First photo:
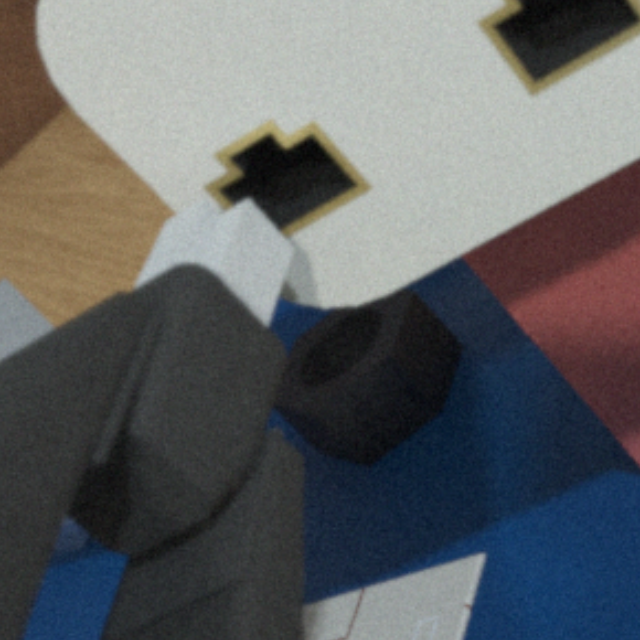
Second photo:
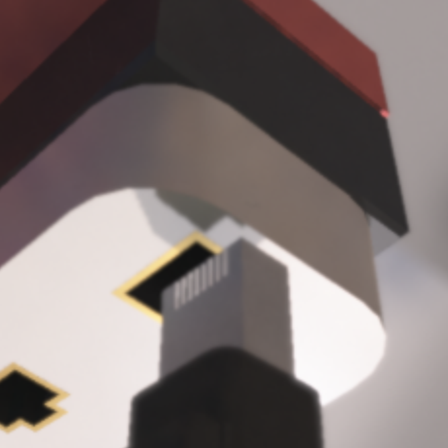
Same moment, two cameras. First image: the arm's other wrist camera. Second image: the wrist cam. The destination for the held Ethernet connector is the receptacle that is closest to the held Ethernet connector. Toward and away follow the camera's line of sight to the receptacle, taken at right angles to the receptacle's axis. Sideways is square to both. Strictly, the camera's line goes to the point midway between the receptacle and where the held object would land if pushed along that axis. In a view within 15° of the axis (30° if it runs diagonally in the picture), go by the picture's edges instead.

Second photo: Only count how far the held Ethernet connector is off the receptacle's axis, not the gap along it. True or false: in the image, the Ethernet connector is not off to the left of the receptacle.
True
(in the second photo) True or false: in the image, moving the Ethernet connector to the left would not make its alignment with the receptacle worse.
True
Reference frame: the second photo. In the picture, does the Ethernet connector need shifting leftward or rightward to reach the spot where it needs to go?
It needs shifting leftward.
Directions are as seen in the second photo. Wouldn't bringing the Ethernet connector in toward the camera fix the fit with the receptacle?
No
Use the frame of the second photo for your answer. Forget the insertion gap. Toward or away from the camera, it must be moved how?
Away from the camera
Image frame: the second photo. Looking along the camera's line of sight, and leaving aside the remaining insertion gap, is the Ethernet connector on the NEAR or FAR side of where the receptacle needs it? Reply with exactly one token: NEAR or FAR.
NEAR
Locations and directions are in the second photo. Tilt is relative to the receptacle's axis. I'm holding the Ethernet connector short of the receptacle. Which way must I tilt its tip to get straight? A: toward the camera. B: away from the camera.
B
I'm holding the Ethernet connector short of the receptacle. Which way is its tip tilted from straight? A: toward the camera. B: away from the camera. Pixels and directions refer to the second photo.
A
